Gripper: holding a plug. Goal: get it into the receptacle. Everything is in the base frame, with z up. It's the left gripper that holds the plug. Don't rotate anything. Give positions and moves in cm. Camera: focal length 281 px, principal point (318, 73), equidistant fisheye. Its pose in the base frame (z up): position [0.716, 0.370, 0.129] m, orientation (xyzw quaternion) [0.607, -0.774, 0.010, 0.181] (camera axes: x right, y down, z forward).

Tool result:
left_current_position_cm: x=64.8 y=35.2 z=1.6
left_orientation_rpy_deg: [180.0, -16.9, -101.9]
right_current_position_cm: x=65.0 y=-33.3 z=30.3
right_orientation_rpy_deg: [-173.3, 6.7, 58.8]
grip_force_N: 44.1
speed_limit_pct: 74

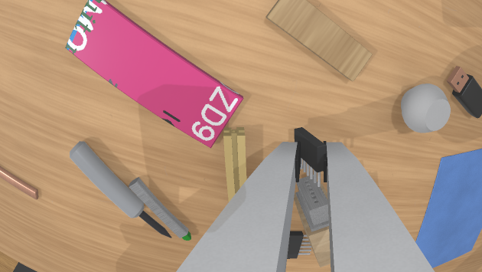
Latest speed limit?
74%
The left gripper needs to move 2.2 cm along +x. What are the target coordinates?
x=67.0 y=35.2 z=1.6
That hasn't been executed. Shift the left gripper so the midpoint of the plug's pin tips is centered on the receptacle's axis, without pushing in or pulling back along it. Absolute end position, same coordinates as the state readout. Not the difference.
x=64.8 y=35.3 z=1.4
